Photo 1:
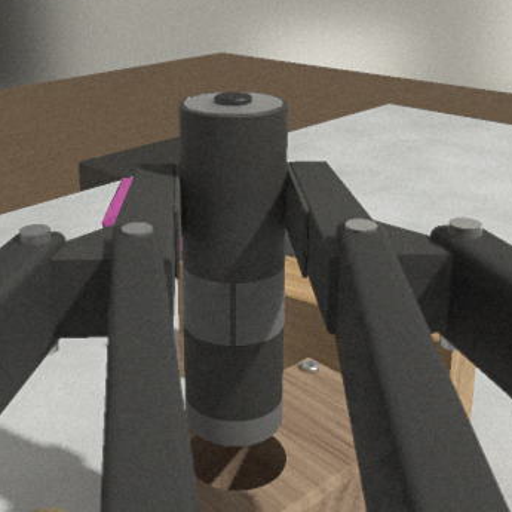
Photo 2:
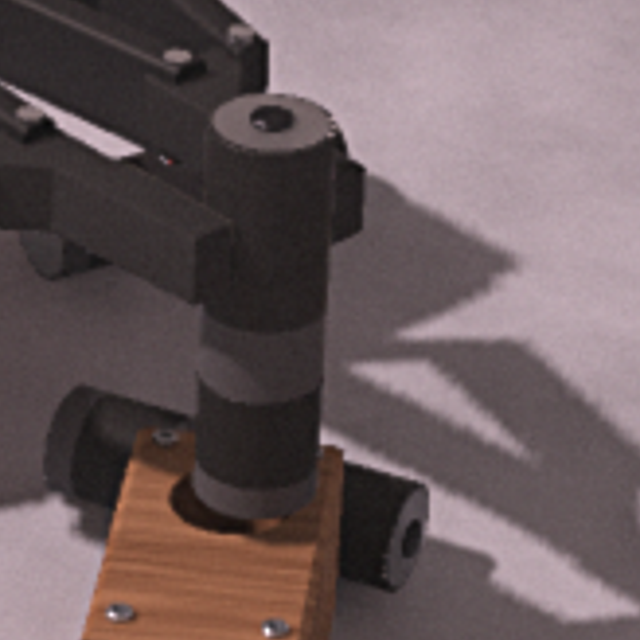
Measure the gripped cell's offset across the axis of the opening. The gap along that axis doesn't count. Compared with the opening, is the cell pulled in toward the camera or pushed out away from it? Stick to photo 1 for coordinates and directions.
Pushed out
